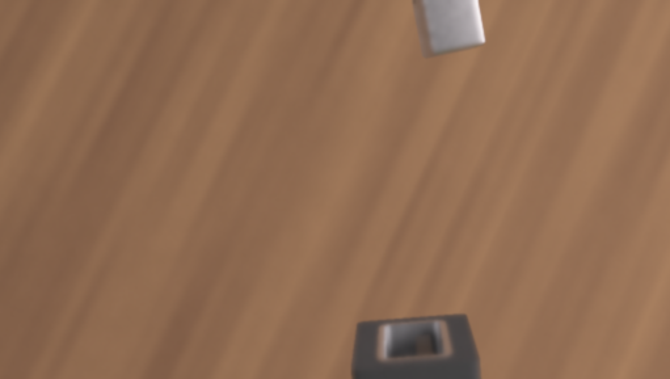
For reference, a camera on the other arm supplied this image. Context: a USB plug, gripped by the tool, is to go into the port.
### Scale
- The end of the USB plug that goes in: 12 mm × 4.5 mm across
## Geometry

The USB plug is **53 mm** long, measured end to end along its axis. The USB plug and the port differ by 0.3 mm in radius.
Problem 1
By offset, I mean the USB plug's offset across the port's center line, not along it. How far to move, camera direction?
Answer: 3.6 mm toward the camera.
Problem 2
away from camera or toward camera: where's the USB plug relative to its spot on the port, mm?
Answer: away from camera, 3.6 mm
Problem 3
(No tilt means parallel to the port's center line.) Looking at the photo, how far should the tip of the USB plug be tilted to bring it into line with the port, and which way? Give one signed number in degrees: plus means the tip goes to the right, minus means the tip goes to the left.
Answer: -6.8°
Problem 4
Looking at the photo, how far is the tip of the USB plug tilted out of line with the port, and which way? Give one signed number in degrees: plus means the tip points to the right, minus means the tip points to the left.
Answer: 6.8°
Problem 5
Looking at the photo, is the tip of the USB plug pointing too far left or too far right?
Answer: It's pointing too far right.
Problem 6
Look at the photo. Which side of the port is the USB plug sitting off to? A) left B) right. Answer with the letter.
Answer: B
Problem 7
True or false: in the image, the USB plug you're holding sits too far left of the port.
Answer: False
